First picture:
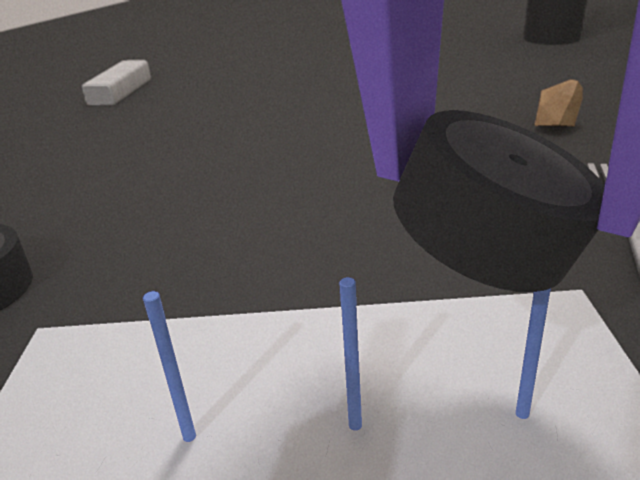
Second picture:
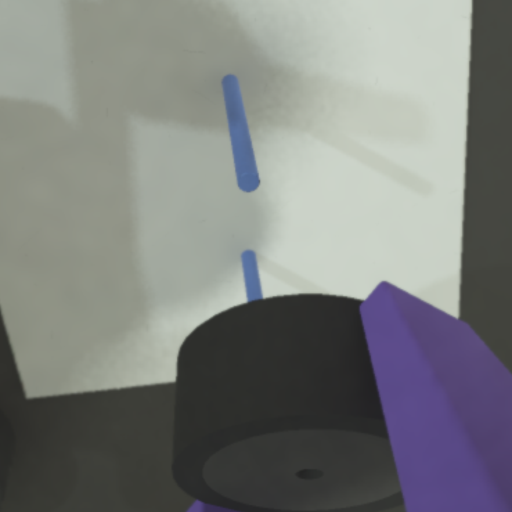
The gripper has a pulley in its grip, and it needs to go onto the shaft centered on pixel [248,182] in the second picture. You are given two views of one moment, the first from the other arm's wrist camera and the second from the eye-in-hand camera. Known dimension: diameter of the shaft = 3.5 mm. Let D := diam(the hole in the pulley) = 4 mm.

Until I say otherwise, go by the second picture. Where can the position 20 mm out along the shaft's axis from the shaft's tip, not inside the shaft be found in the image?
[262, 254]
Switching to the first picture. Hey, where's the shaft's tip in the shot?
[347, 281]
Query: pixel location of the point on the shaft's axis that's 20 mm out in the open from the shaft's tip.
[343, 199]
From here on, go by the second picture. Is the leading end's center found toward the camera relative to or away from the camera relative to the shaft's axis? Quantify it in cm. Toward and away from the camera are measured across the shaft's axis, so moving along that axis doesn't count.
2.91 cm away
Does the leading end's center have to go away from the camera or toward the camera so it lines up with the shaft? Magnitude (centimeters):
2.91 cm toward
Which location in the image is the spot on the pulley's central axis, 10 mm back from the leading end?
[305, 419]
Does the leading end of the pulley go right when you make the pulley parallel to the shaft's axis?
No
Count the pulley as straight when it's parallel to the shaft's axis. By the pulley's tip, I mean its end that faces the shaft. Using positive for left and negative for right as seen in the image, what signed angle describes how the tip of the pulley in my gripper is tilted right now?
-7.1°
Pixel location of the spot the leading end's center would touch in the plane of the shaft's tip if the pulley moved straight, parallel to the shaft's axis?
[294, 330]
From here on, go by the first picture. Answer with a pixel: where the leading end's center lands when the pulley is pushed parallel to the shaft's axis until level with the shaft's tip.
[475, 258]
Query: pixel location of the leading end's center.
[477, 230]
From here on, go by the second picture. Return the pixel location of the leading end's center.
[300, 359]
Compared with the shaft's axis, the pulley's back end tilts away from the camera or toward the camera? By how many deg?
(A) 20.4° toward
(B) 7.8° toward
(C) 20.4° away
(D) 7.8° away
C
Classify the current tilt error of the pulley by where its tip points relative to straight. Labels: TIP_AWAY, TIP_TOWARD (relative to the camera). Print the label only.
TIP_TOWARD
